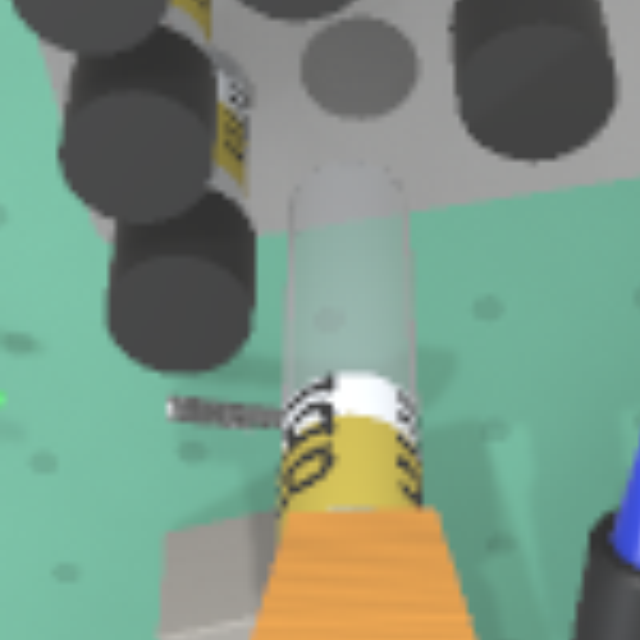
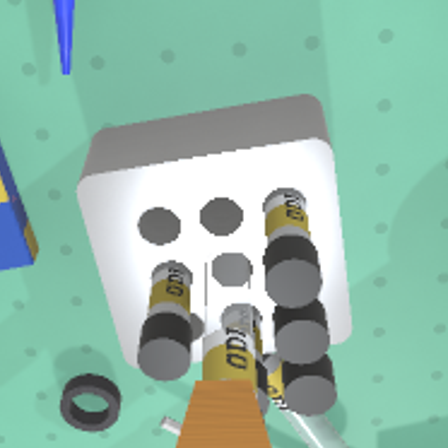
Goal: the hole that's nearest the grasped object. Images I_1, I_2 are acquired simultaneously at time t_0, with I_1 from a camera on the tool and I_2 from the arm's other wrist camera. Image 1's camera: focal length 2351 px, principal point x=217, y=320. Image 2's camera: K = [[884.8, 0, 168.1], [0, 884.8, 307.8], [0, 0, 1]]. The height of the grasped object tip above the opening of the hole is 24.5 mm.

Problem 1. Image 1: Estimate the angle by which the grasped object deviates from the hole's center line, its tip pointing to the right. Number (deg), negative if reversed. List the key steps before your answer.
Tip at x=349, y=205
30 mm back along its center line: x=350, y=405
If it were straight, that would be at x=355, y=410
The difference has a component of 4.8 px to the left
At about 12.25 px/mm, that's 4.8 / 12.25 = 0.4 mm
Its back end leans asin(0.4 / 30) = 1° that way, so its tip points to the right
So: +1
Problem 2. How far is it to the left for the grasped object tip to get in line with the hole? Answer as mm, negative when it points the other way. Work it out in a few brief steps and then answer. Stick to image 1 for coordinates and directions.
Tip at x=349, y=205, hole at x=359, y=69
Gap along the axis ≈ 24.5 mm
Pushed straight in, it lands at x=344, y=69
Its miss has a component of 14.5 px to the left
Scale that way ≈ 9.98 px/mm
Offset = 14.5 / 9.98 = 1.5 mm
So: -1.5
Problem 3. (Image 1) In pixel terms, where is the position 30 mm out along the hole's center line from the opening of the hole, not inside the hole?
x=366, y=239
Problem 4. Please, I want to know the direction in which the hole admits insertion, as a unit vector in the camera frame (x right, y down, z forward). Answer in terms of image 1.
[0.03, -0.60, 0.80]
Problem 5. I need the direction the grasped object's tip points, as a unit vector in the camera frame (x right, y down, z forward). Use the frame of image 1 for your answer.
[0.04, -0.58, 0.81]
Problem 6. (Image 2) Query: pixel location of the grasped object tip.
x=226, y=265
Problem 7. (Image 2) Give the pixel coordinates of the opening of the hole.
x=221, y=216
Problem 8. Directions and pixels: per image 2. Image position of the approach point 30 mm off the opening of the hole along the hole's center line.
x=220, y=277
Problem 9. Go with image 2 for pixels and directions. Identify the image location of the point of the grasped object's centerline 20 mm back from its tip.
x=227, y=313
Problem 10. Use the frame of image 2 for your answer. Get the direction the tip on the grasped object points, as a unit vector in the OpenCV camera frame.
[0.04, -0.58, 0.81]
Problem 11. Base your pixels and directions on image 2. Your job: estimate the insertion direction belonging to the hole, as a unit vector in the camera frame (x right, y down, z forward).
[0.06, -0.56, 0.82]
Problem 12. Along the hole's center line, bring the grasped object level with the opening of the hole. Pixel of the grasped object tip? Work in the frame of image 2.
x=227, y=217
